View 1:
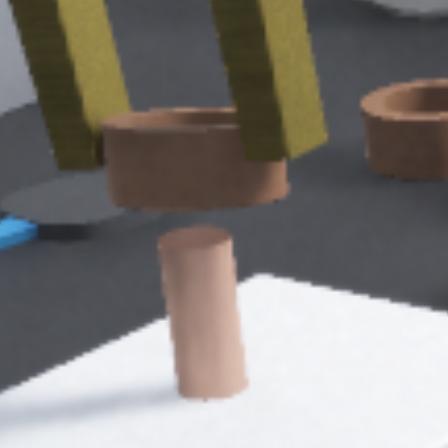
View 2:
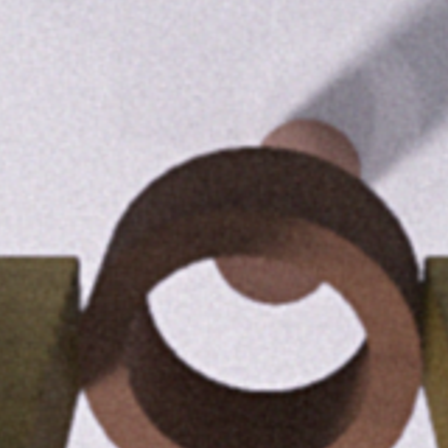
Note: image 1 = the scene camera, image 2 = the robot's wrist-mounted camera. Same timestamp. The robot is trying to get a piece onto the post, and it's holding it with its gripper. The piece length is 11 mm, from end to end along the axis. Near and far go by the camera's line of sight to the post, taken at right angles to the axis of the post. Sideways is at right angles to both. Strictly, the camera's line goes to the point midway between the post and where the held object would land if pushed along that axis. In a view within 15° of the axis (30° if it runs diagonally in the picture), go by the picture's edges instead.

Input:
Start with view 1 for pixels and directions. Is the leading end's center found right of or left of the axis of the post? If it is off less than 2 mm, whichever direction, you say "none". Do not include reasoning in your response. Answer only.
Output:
none
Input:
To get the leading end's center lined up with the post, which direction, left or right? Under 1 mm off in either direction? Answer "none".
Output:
left
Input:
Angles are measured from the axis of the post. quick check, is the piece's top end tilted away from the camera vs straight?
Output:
yes
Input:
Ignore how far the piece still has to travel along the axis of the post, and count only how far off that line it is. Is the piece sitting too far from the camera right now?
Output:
Yes
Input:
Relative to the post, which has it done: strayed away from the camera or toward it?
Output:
away
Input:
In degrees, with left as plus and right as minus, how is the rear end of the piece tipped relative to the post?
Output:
-3°
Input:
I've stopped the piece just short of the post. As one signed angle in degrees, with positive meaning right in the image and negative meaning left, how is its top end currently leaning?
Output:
3°
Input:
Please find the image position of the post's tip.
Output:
(194, 238)
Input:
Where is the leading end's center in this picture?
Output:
(198, 197)
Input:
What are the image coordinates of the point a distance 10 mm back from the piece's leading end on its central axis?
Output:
(193, 128)
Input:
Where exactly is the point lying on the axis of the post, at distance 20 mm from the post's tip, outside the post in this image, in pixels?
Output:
(177, 104)
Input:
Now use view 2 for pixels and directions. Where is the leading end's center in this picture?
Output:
(261, 291)
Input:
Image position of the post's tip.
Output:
(272, 246)
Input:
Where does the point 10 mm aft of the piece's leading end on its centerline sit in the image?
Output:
(249, 356)
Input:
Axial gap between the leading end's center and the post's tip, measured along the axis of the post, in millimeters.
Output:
5.5 mm
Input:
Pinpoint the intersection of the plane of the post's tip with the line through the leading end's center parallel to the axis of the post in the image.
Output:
(271, 269)
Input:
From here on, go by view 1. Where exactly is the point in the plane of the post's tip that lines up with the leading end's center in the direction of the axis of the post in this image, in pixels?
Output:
(203, 234)
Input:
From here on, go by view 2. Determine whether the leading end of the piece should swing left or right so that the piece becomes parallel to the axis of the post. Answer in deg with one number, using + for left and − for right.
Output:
-6
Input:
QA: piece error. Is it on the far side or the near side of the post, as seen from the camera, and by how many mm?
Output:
Far side, 1.9 mm
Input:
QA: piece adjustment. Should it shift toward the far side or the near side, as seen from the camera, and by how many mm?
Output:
Near side, 1.9 mm
